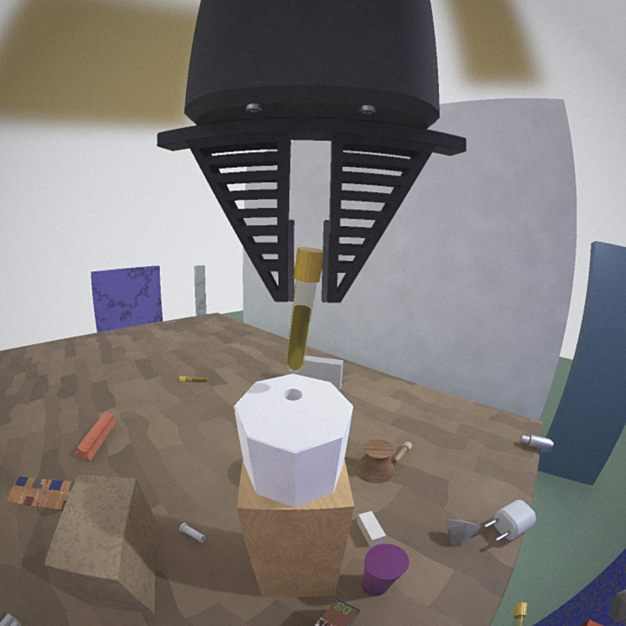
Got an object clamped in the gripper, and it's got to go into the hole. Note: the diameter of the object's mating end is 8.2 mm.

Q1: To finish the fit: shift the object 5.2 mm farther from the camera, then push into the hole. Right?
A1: No. That move goes the wrong way. Tilt the object's tail end 6° left, pivoting on its tip. Move the object 5.2 mm closer to the camera. Then guide it straight in.
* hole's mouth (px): (292, 394)
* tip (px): (293, 370)
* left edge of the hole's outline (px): (283, 394)
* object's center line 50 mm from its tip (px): (309, 257)
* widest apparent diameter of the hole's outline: 19 px
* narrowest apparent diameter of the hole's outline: 12 px
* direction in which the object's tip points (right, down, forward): [-0.15, 0.91, 0.38]
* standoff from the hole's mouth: 9.6 mm
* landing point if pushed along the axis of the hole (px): (293, 387)
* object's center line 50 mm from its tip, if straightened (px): (296, 256)
